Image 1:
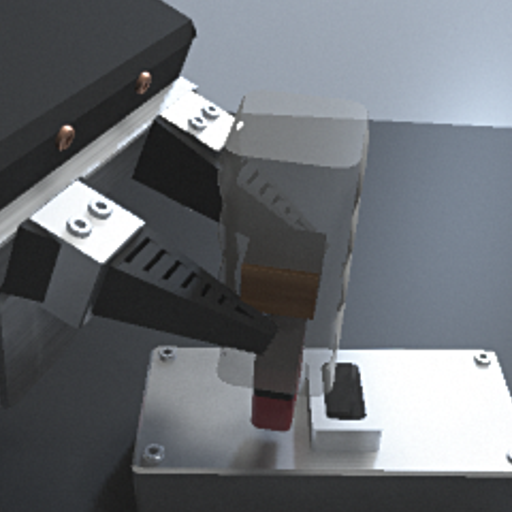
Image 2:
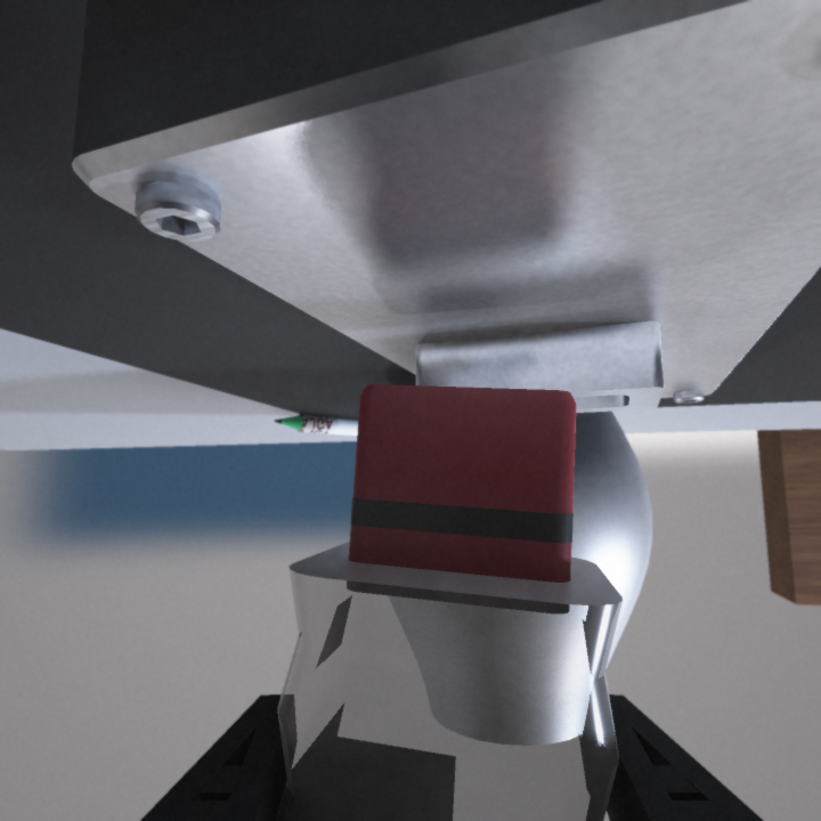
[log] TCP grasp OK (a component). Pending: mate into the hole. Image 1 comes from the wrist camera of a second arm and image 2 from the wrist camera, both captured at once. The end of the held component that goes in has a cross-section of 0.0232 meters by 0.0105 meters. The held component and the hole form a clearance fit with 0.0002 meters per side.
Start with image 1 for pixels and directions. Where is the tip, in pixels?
(276, 399)

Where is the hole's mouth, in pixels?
(343, 390)

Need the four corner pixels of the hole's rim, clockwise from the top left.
(320, 362), (358, 363), (367, 420), (326, 419)

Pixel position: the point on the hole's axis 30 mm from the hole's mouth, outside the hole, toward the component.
(353, 299)

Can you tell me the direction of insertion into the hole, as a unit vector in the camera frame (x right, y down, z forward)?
[-0.03, 0.77, 0.63]

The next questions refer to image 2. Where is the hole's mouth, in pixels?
(539, 405)

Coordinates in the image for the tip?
(468, 393)

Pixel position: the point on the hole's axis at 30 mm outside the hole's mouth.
(546, 627)

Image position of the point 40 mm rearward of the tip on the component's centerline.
(448, 764)

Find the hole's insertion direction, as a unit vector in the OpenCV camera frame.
[0.00, -0.99, 0.14]

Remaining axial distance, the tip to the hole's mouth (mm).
1 mm

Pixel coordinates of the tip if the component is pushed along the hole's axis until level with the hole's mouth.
(467, 384)

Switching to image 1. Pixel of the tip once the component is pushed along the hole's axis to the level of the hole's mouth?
(276, 402)

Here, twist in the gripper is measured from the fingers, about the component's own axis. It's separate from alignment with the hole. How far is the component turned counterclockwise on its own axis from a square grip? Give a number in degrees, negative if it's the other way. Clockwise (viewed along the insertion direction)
11

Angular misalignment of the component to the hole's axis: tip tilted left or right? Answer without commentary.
Left

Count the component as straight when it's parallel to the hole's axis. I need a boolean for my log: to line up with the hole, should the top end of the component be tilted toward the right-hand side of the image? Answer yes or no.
no

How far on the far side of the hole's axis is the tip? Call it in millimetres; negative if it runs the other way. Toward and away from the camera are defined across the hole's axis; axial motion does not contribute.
-7

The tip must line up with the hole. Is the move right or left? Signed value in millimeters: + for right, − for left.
18

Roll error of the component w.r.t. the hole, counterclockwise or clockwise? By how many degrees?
Clockwise, 9°

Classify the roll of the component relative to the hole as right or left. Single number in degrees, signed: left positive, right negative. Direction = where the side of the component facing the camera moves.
9

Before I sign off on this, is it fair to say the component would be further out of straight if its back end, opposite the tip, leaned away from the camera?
No

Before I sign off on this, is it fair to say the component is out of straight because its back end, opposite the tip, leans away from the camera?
No

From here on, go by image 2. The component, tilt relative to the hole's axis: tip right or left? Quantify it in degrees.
Right, 4°

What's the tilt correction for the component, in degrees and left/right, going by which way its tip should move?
4° left
